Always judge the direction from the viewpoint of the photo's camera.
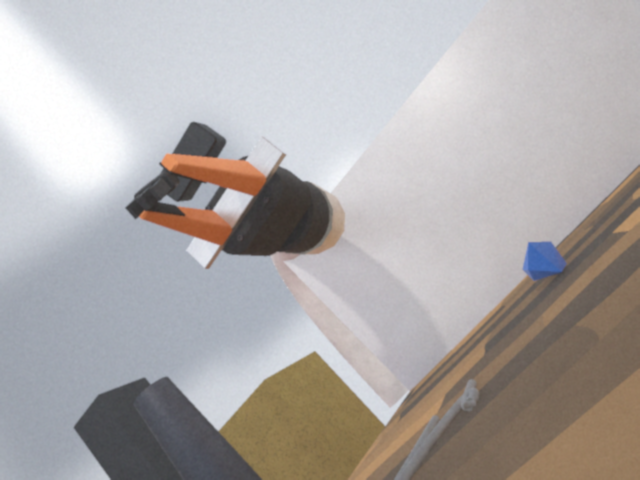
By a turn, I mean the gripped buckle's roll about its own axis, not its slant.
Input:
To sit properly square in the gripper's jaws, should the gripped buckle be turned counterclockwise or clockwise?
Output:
counterclockwise
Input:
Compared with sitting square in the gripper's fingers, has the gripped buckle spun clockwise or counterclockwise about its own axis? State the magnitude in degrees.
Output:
clockwise, 19 degrees
